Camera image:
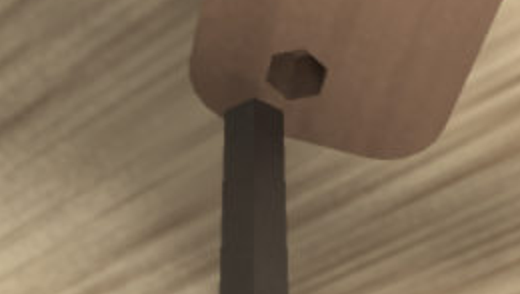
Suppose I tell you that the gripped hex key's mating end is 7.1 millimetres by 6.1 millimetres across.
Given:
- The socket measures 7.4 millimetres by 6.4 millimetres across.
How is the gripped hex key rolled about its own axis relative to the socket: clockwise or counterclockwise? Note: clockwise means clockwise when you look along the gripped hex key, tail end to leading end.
Counterclockwise
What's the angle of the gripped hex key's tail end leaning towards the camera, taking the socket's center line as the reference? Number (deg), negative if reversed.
1
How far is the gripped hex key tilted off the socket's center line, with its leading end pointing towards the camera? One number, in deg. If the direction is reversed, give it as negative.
-1
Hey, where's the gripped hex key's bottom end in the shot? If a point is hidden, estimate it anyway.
(253, 121)
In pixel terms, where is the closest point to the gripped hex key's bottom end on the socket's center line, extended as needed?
(286, 130)
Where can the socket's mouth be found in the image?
(296, 75)
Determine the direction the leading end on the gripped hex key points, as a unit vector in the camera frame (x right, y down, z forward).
[0.00, -0.74, 0.67]
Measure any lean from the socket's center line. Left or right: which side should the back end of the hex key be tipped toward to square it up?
Left
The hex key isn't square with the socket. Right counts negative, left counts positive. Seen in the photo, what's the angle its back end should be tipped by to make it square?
8°
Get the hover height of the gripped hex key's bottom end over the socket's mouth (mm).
10
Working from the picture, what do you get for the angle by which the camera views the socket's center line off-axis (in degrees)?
36
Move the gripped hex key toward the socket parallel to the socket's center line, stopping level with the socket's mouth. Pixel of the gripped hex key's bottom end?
(265, 66)
